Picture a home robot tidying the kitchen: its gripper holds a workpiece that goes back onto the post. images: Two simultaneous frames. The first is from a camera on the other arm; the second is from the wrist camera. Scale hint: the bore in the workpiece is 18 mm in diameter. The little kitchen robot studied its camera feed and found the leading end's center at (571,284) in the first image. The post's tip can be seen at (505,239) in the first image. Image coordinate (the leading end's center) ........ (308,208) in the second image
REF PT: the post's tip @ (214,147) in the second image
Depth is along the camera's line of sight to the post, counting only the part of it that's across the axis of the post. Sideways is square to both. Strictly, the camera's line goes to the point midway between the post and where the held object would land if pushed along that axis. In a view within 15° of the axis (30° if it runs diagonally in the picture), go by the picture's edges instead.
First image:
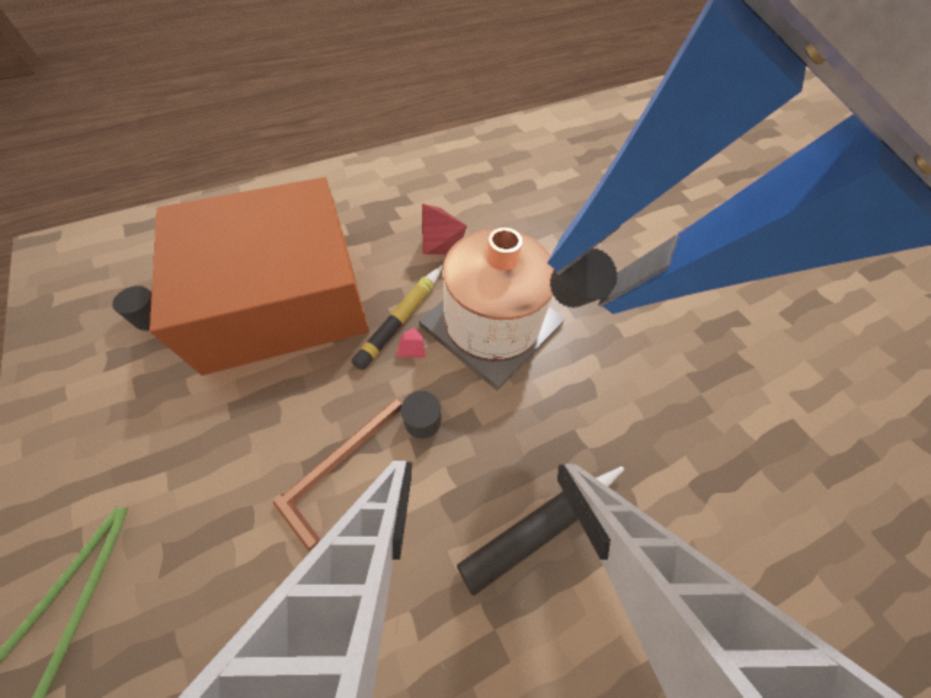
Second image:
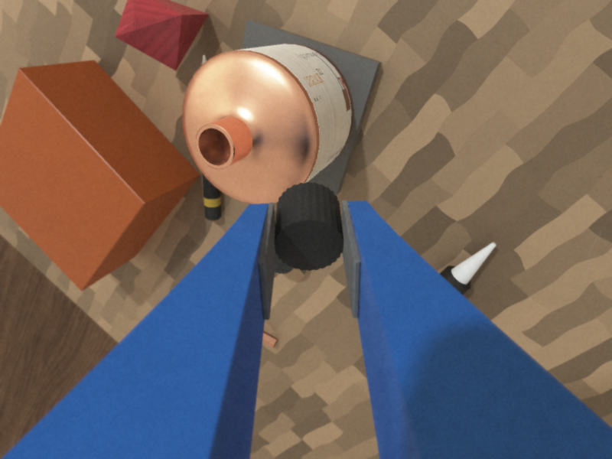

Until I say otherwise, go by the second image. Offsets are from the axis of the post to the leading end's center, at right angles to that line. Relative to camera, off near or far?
Near
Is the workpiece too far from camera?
No
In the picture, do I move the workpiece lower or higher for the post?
Move it higher in the picture.
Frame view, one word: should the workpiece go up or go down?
up
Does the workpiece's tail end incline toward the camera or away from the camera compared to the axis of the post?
toward
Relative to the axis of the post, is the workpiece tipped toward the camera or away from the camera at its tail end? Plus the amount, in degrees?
toward, 11°
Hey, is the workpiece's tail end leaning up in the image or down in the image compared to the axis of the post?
down
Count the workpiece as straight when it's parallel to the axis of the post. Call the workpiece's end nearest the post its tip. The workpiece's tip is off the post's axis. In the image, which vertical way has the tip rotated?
Up
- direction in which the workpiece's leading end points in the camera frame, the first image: [-0.25, 0.09, 0.96]
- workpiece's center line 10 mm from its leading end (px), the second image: (308,226)
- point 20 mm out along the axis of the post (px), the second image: (180,162)
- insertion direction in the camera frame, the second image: [0.40, -0.41, 0.82]
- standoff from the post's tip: 5.2 mm
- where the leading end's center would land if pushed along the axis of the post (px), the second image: (313,202)
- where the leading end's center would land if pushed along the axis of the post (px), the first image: (568,291)
